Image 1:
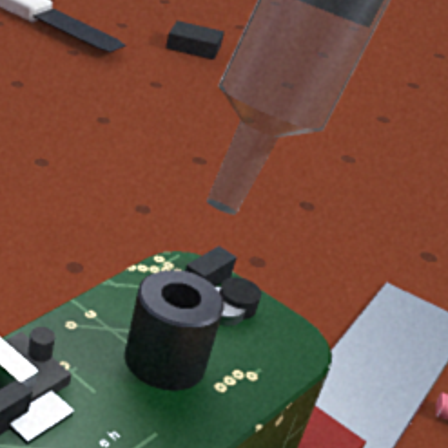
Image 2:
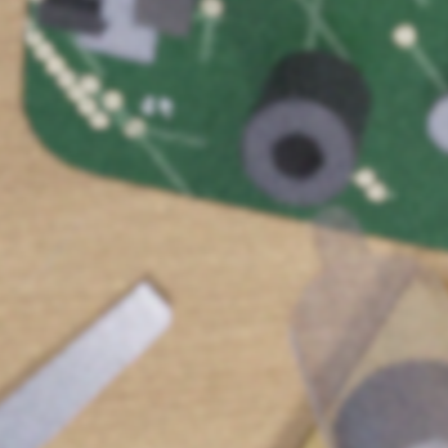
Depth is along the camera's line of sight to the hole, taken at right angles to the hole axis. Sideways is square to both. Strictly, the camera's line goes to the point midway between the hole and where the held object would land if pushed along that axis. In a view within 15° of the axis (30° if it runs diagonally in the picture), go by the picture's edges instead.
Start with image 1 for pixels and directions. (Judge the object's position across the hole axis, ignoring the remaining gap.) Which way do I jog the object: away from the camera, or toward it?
toward

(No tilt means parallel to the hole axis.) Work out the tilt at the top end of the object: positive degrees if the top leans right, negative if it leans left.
+11°

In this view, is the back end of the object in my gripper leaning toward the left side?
No

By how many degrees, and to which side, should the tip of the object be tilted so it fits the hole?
11° to the right

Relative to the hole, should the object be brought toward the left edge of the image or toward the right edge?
It should be brought toward the left edge.

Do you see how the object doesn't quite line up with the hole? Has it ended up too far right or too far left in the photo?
It's ended up too far right.

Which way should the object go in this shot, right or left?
It should go left.

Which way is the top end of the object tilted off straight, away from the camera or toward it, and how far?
Away from the camera, 19 degrees

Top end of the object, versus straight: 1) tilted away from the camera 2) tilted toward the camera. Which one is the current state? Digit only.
1
